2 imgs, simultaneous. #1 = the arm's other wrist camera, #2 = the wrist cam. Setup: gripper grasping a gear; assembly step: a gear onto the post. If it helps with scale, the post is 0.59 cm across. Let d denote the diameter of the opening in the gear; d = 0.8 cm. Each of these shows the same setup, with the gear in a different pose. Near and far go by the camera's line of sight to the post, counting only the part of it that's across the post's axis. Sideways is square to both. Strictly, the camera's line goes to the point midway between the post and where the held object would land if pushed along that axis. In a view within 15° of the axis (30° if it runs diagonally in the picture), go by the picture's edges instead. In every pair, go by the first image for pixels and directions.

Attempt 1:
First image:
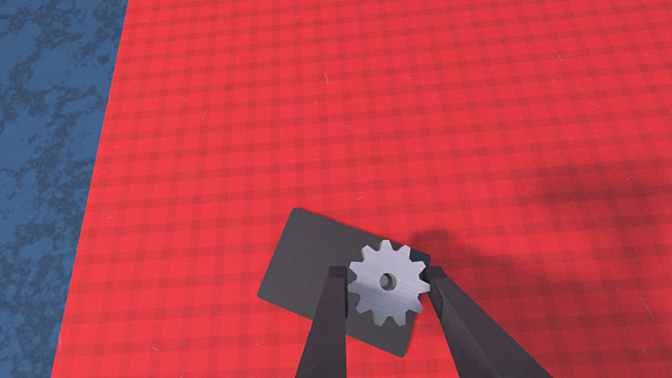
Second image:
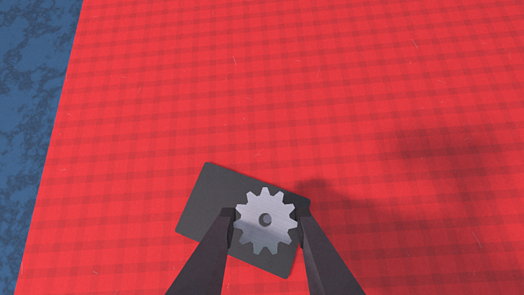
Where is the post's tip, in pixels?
[382, 280]
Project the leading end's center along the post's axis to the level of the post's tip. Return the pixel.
[382, 280]
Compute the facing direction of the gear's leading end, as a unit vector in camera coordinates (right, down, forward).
[0.01, 0.31, 0.95]
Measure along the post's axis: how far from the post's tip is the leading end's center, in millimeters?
Can't tell exactly from this far: roughly 12 to 30 mm. A closer look would settle it.

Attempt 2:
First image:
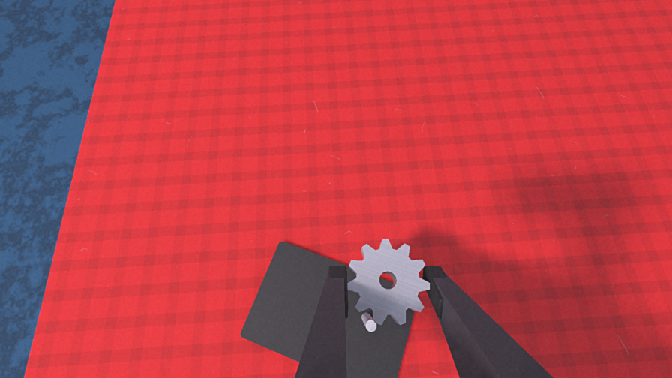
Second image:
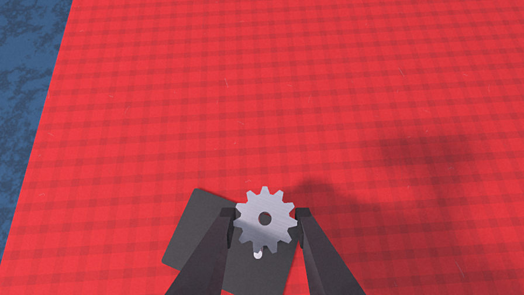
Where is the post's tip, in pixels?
[371, 325]
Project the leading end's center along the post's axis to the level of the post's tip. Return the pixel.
[379, 281]
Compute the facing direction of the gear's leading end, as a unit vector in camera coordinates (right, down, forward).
[0.04, 0.37, 0.93]
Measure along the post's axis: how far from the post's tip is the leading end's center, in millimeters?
Can't tell exactly from this far: roughly 18 to 36 mm. A closer look would settle it.

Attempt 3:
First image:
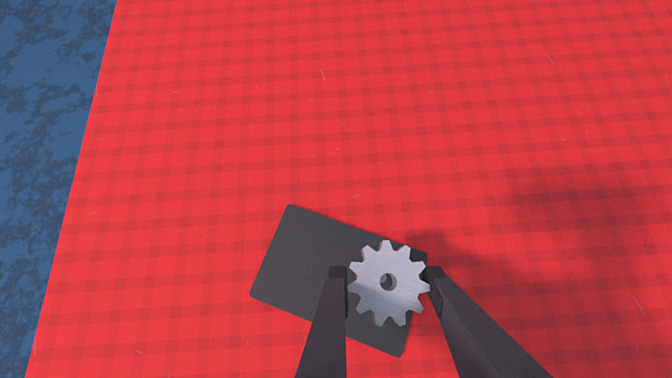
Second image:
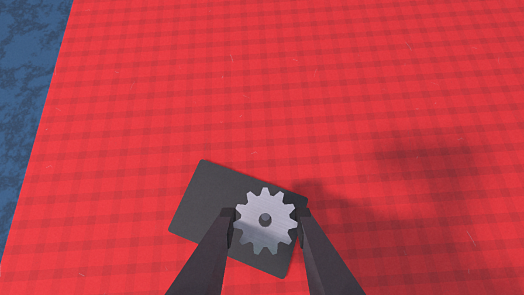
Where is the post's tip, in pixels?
[381, 276]
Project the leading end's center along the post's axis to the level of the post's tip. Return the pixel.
[381, 281]
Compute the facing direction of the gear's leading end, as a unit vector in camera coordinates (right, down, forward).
[0.00, 0.30, 0.95]
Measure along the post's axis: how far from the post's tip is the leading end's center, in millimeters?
Can't tell exactly from this far: roughly 7 to 25 mm. A closer look would settle it.

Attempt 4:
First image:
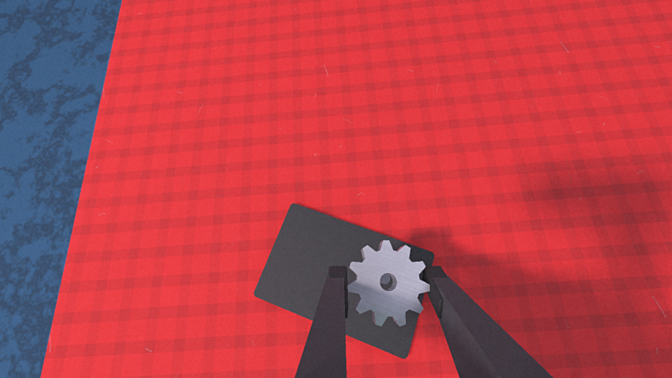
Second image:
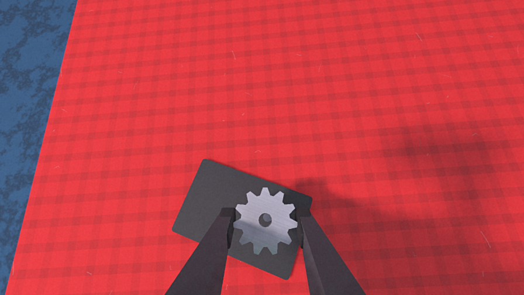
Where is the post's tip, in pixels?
[384, 278]
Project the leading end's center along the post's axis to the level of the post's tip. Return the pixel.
[383, 280]
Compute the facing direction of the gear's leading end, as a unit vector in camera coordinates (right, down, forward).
[0.00, 0.30, 0.95]
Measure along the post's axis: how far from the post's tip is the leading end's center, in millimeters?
Can't tell exactly from this far: roughly 4 to 22 mm. A closer look would settle it.

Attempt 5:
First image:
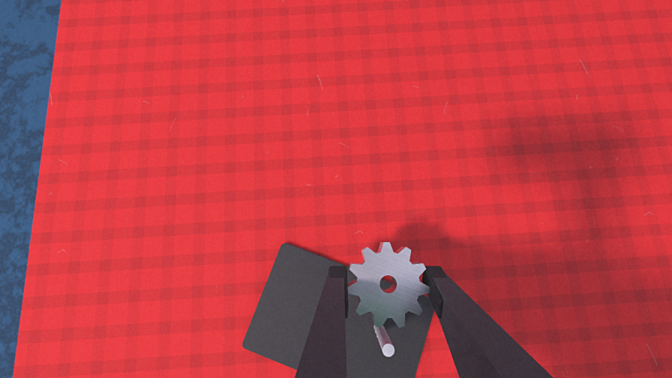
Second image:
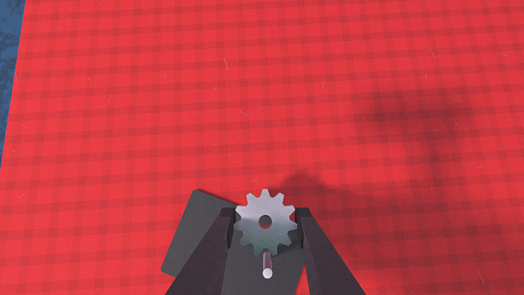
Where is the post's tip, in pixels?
[388, 350]
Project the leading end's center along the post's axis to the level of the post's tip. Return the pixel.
[383, 280]
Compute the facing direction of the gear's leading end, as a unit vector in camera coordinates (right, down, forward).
[0.00, 0.21, 0.98]
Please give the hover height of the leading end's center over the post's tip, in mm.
3 mm

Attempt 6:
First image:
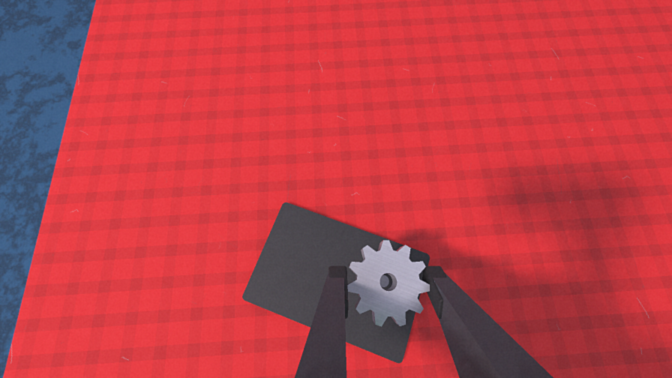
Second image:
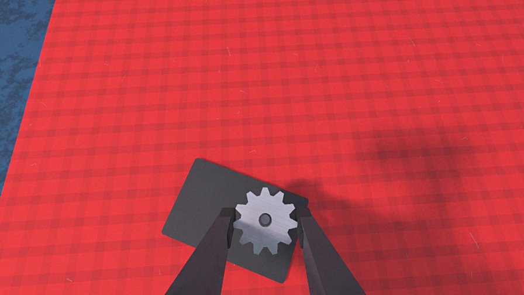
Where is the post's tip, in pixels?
[383, 281]
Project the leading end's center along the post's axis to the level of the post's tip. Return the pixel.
[383, 281]
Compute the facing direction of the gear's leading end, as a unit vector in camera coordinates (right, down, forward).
[0.00, 0.30, 0.95]
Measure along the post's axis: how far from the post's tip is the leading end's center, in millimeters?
Can't tell exactly from this far: roughly 0 to 16 mm. A closer look would settle it.
